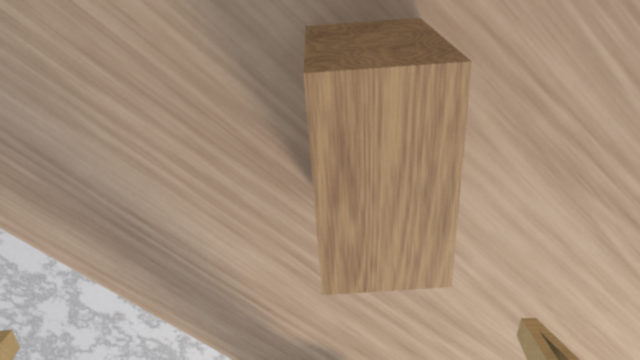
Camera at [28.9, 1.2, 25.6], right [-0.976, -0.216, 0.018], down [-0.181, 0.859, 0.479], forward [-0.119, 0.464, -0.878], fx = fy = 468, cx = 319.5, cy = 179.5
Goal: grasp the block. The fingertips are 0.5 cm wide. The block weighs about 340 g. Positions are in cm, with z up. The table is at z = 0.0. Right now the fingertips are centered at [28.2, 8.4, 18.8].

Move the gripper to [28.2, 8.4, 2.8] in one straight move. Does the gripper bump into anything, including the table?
Yes.
